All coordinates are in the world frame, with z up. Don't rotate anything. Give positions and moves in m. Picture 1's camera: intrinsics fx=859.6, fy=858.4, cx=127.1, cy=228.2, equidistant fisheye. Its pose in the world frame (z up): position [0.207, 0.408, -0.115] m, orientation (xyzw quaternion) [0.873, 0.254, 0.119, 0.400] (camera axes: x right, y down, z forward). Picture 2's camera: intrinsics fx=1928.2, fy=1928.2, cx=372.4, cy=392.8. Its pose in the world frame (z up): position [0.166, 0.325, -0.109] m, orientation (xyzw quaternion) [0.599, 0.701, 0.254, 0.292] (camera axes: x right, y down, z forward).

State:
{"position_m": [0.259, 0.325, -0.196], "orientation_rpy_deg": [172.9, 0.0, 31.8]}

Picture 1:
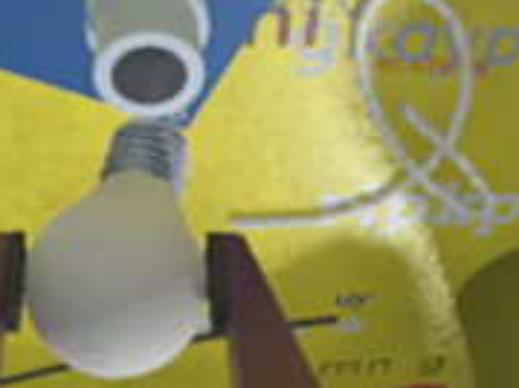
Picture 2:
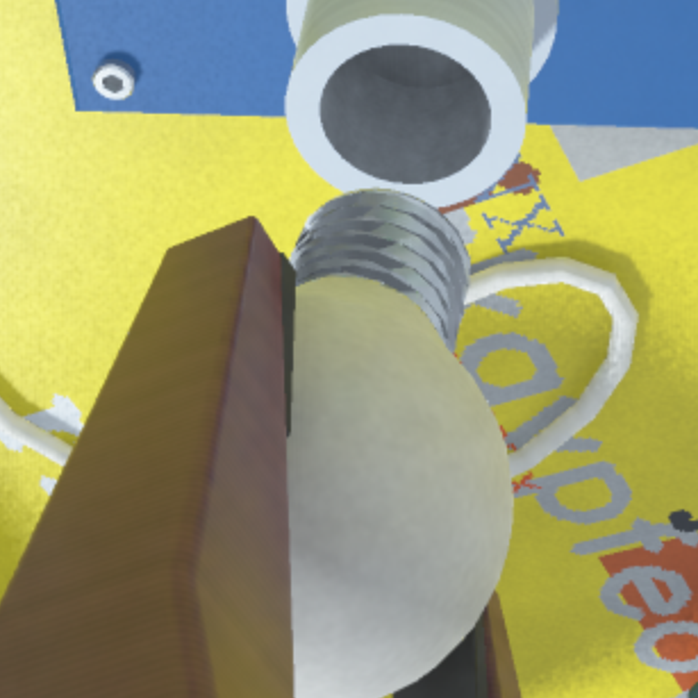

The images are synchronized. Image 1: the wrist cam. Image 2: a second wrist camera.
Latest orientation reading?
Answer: [172.9, 0.0, 31.8]

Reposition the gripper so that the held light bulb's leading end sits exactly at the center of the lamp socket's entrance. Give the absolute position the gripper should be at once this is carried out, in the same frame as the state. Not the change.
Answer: [0.259, 0.325, -0.215]

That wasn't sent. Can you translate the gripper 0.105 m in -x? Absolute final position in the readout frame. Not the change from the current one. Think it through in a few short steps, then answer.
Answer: Now at [0.259, 0.325, -0.196]
Move by [-0.105, 0.000, 0.000]
x: 0.259 - 0.105 = 0.154
y: 0.325 + 0.000 = 0.325
z: -0.196 + 0.000 = -0.196
=> [0.154, 0.325, -0.196]
